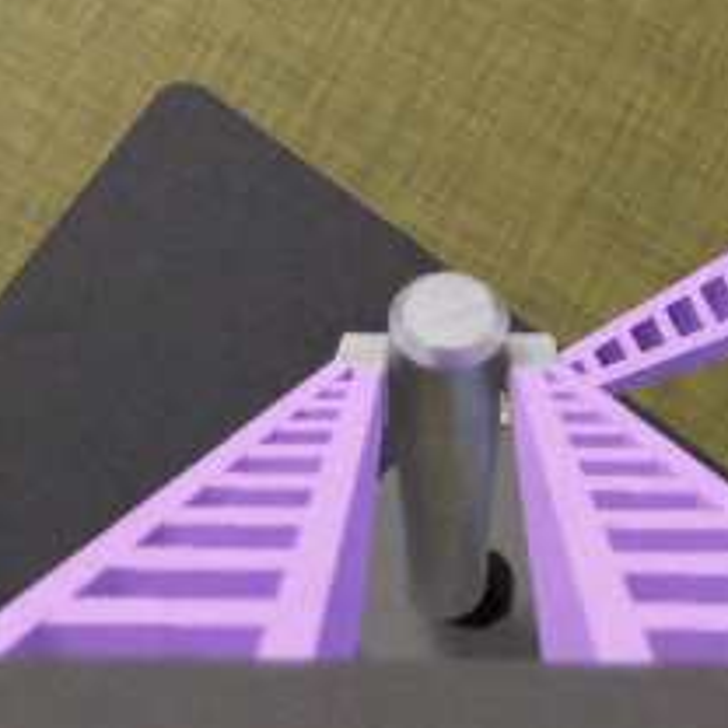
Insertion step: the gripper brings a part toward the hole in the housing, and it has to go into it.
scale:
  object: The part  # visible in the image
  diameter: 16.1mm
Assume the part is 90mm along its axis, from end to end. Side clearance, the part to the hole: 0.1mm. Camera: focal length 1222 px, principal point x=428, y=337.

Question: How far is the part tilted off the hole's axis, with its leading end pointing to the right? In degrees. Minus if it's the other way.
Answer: -1
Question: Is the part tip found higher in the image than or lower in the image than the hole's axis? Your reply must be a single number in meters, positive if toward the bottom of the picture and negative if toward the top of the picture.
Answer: 0.0005
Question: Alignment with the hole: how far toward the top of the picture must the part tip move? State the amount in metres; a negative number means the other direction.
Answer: 0.0005
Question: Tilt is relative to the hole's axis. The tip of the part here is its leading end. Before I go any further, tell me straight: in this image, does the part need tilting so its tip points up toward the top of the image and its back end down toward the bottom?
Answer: Yes
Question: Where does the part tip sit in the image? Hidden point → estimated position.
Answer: x=444, y=583
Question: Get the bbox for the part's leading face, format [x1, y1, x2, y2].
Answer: [413, 554, 475, 613]
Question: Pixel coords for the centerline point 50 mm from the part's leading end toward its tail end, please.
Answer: x=446, y=457
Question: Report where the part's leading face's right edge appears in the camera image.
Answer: x=475, y=583
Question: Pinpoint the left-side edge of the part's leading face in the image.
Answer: x=413, y=583
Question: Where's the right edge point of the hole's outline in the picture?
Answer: x=515, y=586
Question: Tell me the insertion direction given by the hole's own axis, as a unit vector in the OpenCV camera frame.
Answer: [0.02, 0.36, 0.93]
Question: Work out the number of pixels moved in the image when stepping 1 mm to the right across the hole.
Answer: 5.1
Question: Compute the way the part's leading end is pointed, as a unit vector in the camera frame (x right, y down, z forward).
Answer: [0.00, 0.57, 0.82]
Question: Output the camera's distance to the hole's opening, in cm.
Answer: 24.6 cm
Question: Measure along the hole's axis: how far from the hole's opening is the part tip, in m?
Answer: Can't tell exactly when looking along the axis: about 0.0000 to 0.0150 m. A side view would settle it.
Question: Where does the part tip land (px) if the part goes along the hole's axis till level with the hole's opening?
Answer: x=444, y=589
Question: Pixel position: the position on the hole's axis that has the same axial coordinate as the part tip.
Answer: x=474, y=580
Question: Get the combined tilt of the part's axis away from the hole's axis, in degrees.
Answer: 13°
